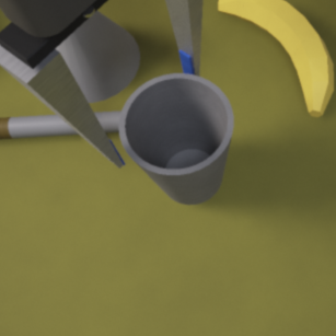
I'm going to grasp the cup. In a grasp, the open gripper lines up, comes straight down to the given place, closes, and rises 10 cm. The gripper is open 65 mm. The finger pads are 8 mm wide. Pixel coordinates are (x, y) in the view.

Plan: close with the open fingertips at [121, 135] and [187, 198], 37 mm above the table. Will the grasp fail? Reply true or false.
true
